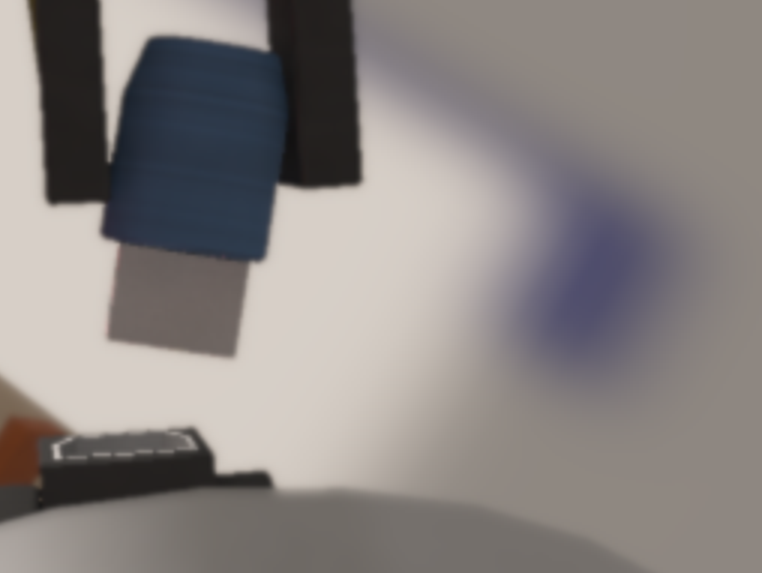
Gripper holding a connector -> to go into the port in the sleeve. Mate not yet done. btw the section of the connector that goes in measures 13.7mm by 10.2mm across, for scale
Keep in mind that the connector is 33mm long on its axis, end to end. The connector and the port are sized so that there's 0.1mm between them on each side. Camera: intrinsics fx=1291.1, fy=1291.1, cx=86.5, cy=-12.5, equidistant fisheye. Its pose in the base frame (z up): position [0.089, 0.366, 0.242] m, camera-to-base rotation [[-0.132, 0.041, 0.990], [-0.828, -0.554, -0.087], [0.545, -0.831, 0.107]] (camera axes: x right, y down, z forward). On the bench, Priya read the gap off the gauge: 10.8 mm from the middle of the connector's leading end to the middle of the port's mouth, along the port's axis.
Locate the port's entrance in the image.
(122,443)

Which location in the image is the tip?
(166,347)

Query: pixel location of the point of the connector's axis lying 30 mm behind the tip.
(208,76)

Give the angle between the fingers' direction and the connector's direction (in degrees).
13°

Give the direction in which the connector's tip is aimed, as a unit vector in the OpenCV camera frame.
[-0.16, 0.96, -0.21]

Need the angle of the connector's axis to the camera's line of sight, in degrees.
87°

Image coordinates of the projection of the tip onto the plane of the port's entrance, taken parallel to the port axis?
(171,443)

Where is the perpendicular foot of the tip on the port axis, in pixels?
(117,348)

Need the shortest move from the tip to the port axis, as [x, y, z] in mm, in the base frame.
[2.3, 3.9, -3.1]

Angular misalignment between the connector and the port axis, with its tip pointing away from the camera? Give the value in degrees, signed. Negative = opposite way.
-4

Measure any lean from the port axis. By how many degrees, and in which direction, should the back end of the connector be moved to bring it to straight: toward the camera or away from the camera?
4°, toward the camera

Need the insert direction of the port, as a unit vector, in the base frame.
[-0.11, -0.58, -0.81]

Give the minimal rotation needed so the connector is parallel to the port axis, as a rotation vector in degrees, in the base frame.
[-13, -1, 2]

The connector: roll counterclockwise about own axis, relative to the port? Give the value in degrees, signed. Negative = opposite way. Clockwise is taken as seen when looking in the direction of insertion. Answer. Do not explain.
-1

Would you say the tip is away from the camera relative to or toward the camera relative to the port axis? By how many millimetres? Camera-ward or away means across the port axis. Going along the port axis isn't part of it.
Toward, 1.5 mm
